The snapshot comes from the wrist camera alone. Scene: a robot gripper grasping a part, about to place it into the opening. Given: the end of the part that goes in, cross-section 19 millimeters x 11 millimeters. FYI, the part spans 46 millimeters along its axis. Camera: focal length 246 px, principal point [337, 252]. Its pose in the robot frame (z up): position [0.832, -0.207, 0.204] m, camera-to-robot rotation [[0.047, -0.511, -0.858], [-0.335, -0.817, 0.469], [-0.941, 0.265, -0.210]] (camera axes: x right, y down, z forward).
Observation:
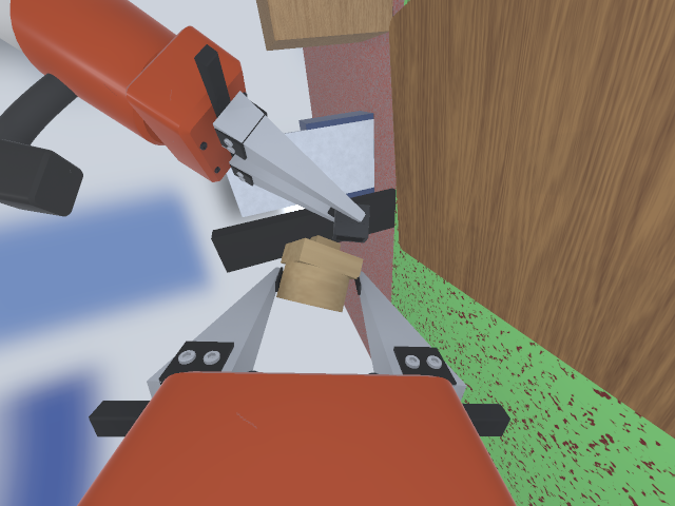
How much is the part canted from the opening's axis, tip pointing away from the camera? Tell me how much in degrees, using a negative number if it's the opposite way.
1
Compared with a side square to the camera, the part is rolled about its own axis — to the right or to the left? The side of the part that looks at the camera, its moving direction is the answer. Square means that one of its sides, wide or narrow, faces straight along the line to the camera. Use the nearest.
Right
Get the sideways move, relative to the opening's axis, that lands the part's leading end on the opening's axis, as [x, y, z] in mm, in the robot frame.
[-1.1, -6.3, -15.8]
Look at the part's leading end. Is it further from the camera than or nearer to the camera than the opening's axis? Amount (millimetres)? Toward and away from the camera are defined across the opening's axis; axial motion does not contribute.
Can't tell exactly from this view: somewhere between 4.0 mm nearer and 9.0 mm further. I'd look again from closer, or from another side.
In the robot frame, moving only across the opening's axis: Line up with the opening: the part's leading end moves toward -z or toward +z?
-z
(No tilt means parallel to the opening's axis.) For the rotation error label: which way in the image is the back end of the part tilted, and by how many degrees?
Left, 9°
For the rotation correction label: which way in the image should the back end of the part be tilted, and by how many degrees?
Right, 9°
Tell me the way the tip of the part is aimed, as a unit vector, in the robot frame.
[0.32, 0.80, -0.51]
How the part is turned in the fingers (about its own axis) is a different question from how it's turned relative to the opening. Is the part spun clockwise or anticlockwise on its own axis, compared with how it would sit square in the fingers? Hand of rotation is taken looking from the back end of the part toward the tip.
Clockwise
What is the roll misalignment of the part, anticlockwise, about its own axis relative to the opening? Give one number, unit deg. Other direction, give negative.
-26
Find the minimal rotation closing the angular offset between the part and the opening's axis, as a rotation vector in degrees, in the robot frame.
[8, -3, 0]
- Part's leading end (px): [326, 240]
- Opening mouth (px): [349, 239]
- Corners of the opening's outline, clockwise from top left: [337, 235], [364, 238], [361, 242], [335, 239]
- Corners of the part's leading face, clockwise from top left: [311, 237], [318, 235], [340, 243], [333, 245]
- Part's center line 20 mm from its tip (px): [319, 267]
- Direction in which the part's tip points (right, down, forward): [0.22, -0.95, 0.21]
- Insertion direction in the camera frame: [0.07, -0.98, 0.19]
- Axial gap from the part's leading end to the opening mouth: 2.7 mm
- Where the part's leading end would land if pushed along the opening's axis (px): [326, 236]
